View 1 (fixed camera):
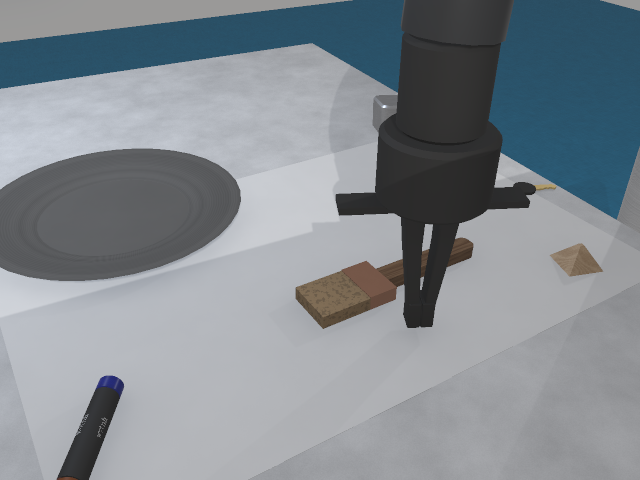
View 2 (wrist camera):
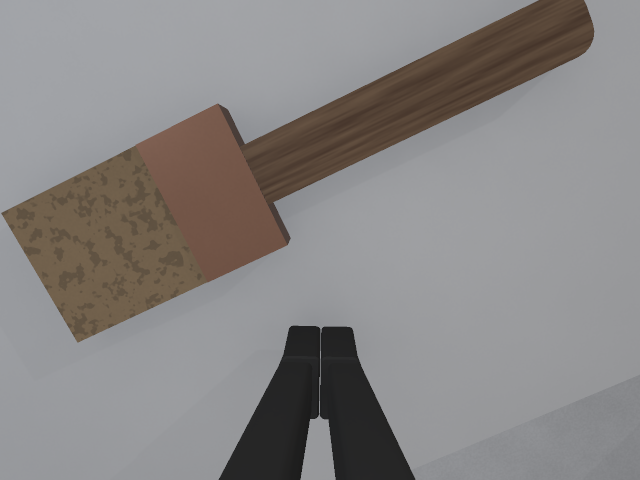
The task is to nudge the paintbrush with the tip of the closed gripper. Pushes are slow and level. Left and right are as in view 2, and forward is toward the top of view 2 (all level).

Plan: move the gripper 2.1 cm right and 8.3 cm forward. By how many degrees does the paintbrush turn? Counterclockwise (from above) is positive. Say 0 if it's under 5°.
18
